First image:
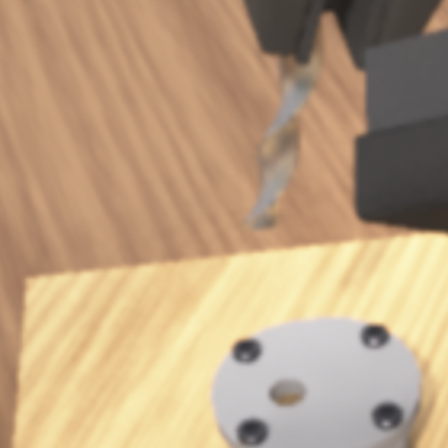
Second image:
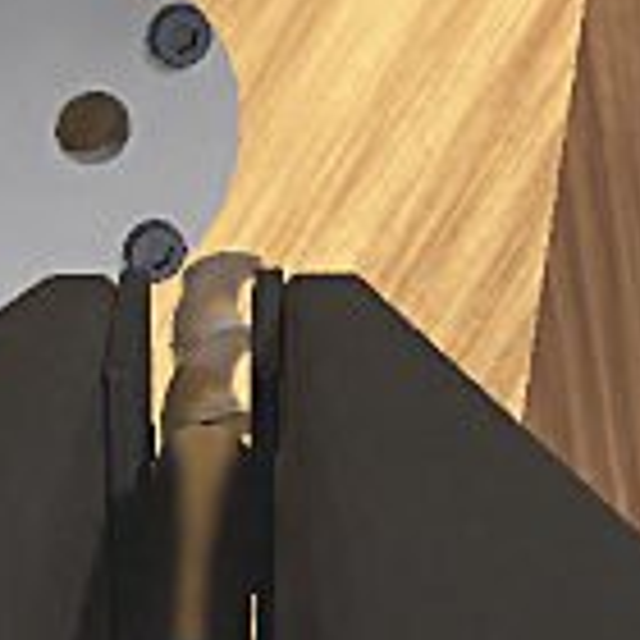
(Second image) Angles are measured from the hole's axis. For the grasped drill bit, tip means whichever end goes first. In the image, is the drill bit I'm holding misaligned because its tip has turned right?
Yes
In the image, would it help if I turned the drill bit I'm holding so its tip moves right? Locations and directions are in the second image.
No
